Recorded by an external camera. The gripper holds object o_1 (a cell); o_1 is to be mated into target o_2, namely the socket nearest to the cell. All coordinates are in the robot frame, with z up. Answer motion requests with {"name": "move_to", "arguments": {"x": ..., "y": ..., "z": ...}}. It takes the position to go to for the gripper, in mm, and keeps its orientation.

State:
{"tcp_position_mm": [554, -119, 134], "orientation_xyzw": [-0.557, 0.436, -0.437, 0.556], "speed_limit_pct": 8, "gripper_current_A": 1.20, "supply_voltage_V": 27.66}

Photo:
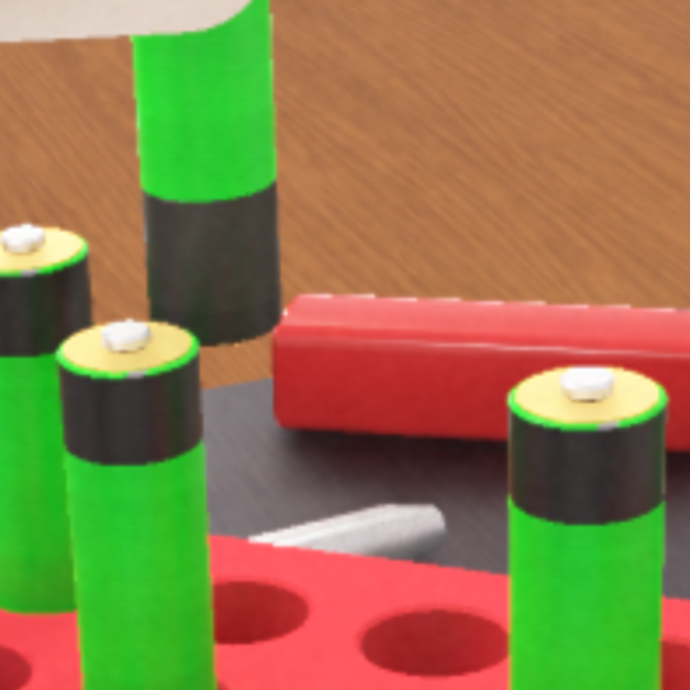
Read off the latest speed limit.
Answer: 8%

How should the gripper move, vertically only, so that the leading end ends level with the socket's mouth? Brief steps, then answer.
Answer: Now at [554, -119, 134]
Move by [0, 0, -25]
x: 554 + 0 = 554
y: -119 + 0 = -119
z: 134 - 25 = 109
So: {"name": "move_to", "arguments": {"x": 554, "y": -119, "z": 109}}

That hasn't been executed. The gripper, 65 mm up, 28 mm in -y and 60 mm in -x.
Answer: {"name": "move_to", "arguments": {"x": 494, "y": -147, "z": 199}}
